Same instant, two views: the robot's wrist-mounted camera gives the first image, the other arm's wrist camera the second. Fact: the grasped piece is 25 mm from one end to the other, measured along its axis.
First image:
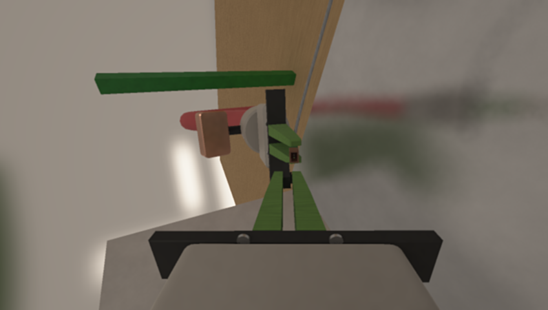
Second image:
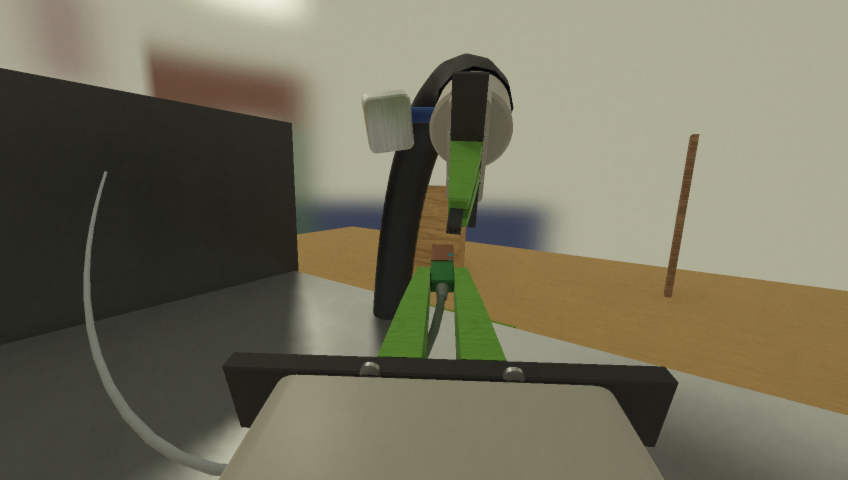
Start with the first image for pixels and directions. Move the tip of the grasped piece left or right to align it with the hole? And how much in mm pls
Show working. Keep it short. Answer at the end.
Tip at (286, 166), hole at (294, 157)
Gap along the axis ≈ 7.5 mm
Pushed straight in, it lands at (286, 163)
Its miss has a component of 7.9 px left
Scale that way ≈ 1.27 px/mm
Offset = 7.9 / 1.27 = 6.2 mm
=> Right, 6.2 mm

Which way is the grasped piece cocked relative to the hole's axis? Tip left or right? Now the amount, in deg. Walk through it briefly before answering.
Tip at (286, 166)
20 mm back along its center line: (286, 179)
If it were straight, that would be at (286, 176)
The difference has a component of 0.2 px right
At about 1.5 px/mm, that's 0.2 / 1.5 = 0.1 mm
Its tail end leans asin(0.1 / 20) = 0° that way
=> 0°

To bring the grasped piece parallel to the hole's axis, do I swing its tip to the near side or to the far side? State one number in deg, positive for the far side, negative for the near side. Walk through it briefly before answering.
Tip at (286, 166)
20 mm back along its center line: (286, 179)
If it were straight, that would be at (286, 176)
The difference has a component of 3.1 px to the far side
At about 1.39 px/mm, that's 3.1 / 1.39 = 2.2 mm
Its tail end leans asin(2.2 / 20) = 6° that way, so its tip points to the near side
=> 6

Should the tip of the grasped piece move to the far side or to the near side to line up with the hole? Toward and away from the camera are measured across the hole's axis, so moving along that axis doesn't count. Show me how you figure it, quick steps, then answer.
The first image: tip at (286, 166), hole at (294, 157)
The second image: tip at (453, 230), hole at (442, 250)
Let g be the gap along the axis, d the offset away from the first image's camera, and s the offset to the right in the first image
s ≈ -6.2 mm
In the first image it looks 6.6 mm out along the axis: 0.28 g + 0.96 d + 0.06 s = 6.6
In the second image it looks 9.5 mm out along the axis: 0.65 g - 0.02 d - 0.76 s = 9.5
Solving: g = 7.5 mm, d = 5.1 mm
=> Near side
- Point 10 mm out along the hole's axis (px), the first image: (294, 160)
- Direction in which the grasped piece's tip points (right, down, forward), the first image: [0.05, -0.37, 0.93]
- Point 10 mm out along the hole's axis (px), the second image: (442, 237)
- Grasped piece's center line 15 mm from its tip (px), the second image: (456, 213)
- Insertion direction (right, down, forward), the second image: [-0.05, 0.63, -0.78]
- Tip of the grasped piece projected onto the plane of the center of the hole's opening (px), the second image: (453, 240)

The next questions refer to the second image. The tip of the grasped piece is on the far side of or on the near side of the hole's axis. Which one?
Near side

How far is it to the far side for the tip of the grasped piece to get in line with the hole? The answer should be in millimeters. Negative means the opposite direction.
6.0
